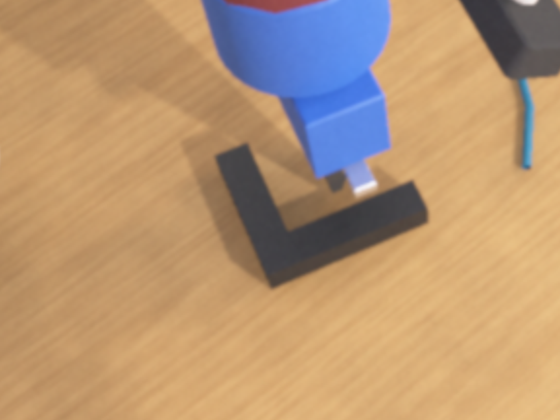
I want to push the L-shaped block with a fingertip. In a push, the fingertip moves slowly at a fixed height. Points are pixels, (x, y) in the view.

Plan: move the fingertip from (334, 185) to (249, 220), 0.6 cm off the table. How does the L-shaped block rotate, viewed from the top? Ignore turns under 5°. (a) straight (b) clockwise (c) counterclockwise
c

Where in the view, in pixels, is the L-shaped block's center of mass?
(306, 220)

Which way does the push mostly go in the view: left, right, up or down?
left
